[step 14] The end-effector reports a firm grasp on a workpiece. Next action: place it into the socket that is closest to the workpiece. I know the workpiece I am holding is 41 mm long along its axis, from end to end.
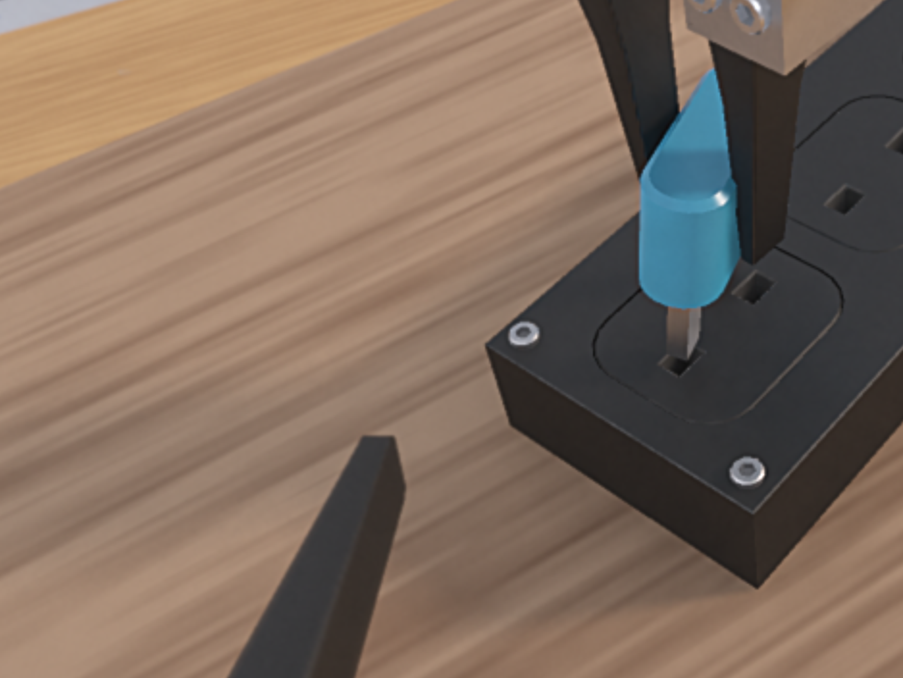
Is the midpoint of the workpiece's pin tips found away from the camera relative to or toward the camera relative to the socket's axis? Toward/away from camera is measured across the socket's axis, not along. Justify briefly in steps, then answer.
Lower end at (703, 307), socket at (719, 321)
Gap along the axis ≈ 2.6 mm
Pushed straight in, it lands at (704, 316)
Its miss has a component of 6.4 px away from the camera
Scale that way ≈ 3.93 px/mm
Offset = 6.4 / 3.93 = 1.6 mm
So: away
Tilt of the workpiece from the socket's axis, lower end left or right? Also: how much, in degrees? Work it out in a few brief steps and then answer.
Lower end at (703, 307)
30 mm back along its center line: (712, 181)
If it were straight, that would be at (691, 184)
The difference has a component of 20.7 px right
At about 5.97 px/mm, that's 20.7 / 5.97 = 3.5 mm
Its top leans asin(3.5 / 30) = 7° that way, so its lower end points left
So: left, 7 degrees
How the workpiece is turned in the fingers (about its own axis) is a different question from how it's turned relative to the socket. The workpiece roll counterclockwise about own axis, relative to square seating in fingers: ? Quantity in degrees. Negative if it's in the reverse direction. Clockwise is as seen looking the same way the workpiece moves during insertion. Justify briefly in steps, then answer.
Across its lower end, its midline runs from (693, 304) to (713, 310)
Square in the fingers, that would run from (695, 301) to (711, 312)
So it's rolled about 22° counterclockwise
So: 22
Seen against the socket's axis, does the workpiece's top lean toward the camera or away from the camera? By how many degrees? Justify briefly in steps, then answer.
Lower end at (703, 307)
30 mm back along its center line: (712, 181)
If it were straight, that would be at (691, 184)
The difference has a component of 1.7 px away from the camera
At about 4.01 px/mm, that's 1.7 / 4.01 = 0.4 mm
Its top leans asin(0.4 / 30) = 1° that way, so its lower end points toward the camera
So: away, 1 degree
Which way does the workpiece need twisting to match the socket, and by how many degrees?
Clockwise, 19°
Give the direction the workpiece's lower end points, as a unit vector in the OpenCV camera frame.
[-0.06, 0.62, 0.78]
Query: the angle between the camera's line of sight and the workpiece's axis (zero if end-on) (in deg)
44 degrees
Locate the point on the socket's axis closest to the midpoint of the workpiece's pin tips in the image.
(718, 312)
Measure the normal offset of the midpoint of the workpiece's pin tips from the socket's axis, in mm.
3.1 mm
